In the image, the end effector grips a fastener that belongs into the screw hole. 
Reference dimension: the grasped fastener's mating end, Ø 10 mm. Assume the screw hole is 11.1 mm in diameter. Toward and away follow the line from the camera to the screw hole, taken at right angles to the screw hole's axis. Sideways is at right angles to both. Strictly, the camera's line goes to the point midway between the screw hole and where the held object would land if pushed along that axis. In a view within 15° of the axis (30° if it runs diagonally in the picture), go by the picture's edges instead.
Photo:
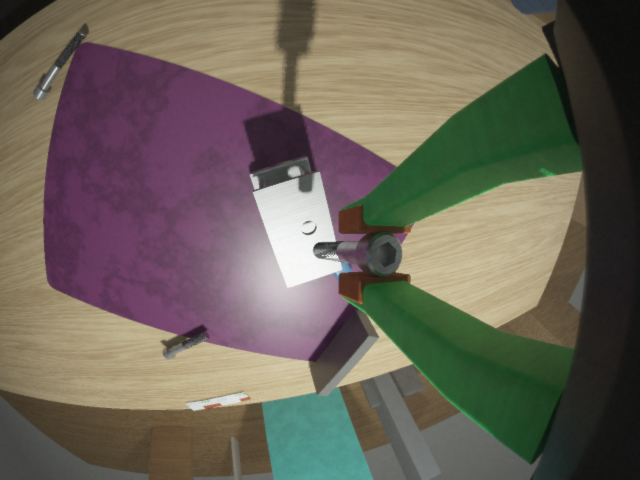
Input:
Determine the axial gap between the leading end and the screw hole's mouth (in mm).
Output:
32.2 mm
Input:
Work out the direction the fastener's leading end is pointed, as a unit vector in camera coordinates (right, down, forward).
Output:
[-0.34, 0.00, 0.94]
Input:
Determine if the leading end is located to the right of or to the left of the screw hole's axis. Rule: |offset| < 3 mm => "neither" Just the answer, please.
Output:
neither
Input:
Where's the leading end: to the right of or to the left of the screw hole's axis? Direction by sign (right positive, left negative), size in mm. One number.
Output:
0.2
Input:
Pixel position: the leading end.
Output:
(320, 250)
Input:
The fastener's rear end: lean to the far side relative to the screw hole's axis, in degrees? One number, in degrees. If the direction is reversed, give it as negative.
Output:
-21.9
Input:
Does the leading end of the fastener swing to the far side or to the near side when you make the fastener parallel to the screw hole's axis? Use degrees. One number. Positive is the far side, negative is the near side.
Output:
-21.9
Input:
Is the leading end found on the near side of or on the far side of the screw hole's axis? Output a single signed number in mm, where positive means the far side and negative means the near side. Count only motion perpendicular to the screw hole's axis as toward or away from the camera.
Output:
-0.4
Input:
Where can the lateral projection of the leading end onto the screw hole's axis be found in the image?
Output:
(320, 251)
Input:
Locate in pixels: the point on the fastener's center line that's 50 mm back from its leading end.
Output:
(363, 253)
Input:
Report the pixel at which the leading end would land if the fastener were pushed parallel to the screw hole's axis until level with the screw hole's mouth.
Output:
(308, 227)
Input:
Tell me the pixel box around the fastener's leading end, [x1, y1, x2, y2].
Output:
[312, 241, 328, 258]
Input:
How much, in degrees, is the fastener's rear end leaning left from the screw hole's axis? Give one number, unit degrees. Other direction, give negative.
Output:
-17.3
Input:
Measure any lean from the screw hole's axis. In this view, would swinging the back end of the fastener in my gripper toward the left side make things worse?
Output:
No
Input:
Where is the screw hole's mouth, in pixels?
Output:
(308, 228)
